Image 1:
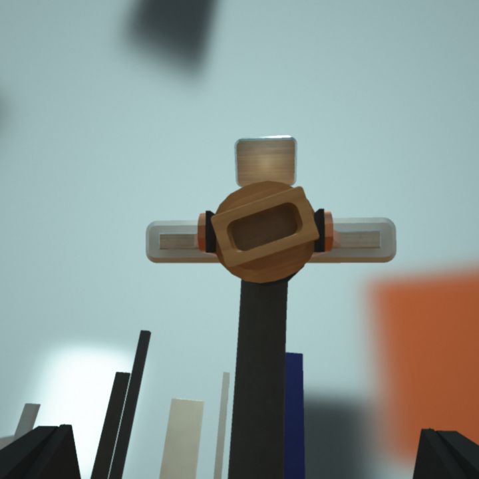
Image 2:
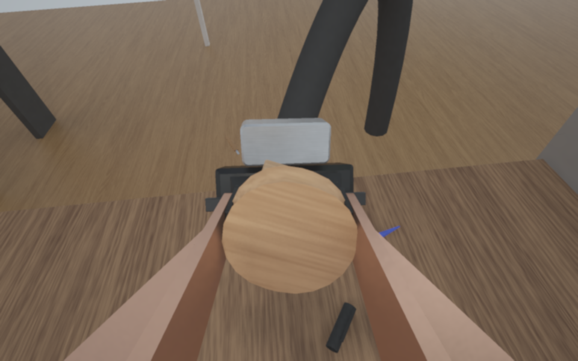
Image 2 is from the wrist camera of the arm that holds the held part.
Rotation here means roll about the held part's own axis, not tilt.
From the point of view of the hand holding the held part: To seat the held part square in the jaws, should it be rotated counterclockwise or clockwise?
counterclockwise
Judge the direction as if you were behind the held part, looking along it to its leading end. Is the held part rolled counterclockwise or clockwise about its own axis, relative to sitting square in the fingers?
clockwise
